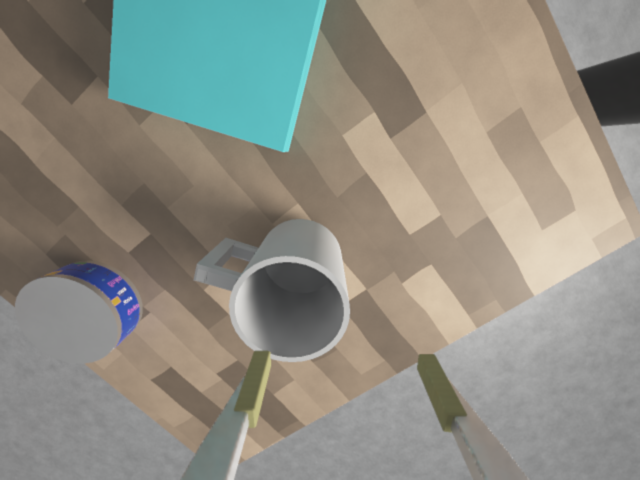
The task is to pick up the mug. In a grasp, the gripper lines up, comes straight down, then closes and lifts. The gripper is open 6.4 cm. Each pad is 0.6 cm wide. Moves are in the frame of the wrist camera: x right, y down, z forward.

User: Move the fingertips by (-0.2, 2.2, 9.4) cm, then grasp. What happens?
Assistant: The fingers miss it, and close on air.
